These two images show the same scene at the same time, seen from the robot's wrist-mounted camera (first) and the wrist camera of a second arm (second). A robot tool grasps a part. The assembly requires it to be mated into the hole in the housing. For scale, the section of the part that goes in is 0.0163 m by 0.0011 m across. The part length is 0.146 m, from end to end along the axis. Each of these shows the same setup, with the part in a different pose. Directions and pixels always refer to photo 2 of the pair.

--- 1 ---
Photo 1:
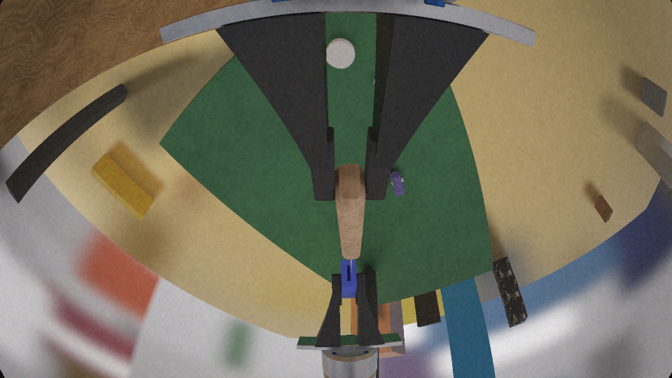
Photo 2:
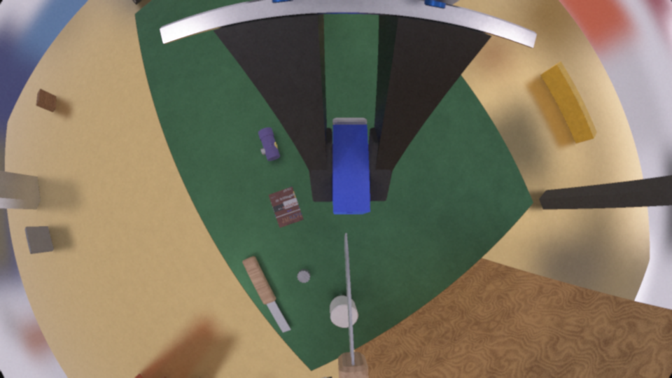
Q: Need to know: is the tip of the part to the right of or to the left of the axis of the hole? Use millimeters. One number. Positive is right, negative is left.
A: -2.3
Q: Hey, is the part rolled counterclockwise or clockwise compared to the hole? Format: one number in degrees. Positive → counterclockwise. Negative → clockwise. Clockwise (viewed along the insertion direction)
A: -1
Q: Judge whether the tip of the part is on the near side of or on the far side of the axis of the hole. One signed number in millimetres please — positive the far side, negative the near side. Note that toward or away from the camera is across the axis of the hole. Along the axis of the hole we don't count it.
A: +2.0
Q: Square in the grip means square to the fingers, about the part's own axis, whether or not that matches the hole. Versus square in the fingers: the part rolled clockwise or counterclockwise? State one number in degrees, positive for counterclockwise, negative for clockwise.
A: 0
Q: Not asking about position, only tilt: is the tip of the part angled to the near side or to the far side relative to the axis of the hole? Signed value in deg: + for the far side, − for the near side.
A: +10

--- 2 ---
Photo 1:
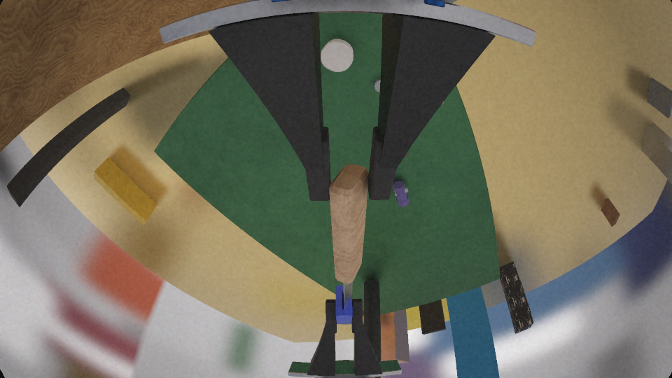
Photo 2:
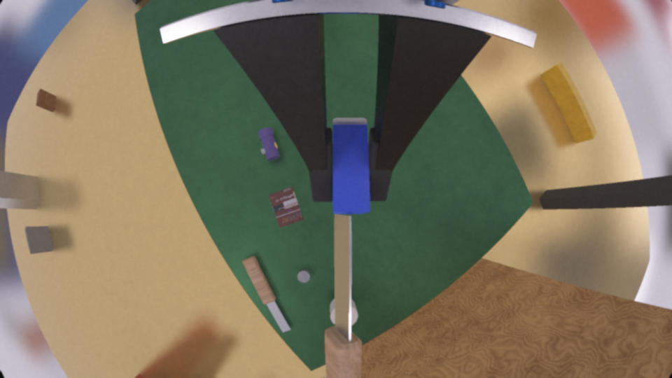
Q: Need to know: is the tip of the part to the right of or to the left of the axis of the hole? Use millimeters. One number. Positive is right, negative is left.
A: -3.6
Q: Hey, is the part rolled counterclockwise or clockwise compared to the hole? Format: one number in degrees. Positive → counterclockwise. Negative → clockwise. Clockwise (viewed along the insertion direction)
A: -25
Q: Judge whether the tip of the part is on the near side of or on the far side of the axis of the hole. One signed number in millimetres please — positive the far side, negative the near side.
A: -3.6
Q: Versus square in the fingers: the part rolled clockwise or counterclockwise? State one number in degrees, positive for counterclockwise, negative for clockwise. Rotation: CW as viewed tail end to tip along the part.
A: -25
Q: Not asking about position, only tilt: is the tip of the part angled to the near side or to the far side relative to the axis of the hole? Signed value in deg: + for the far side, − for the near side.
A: -5

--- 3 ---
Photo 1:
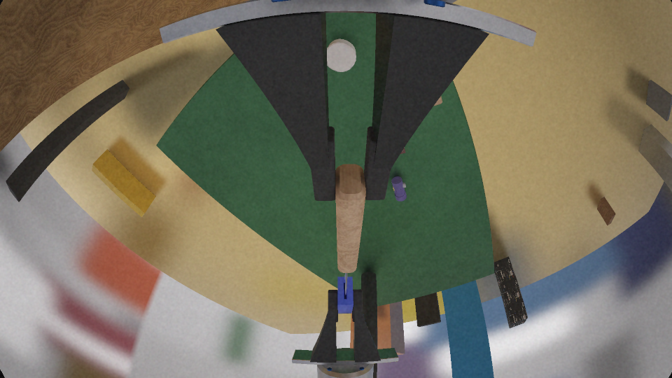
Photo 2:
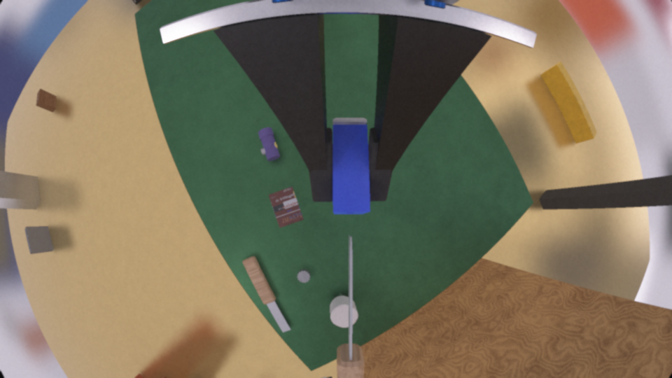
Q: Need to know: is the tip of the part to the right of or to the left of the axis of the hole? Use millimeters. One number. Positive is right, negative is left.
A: 0.0
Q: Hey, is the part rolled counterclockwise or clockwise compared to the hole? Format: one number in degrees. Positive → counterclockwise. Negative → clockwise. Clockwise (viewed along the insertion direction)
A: 0
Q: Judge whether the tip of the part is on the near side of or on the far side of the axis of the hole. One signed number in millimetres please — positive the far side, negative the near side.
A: 0.0
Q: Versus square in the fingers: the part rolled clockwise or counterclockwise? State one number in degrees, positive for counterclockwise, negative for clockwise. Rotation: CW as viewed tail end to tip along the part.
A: 0
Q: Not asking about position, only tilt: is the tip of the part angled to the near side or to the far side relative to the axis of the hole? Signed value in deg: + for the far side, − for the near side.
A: 0
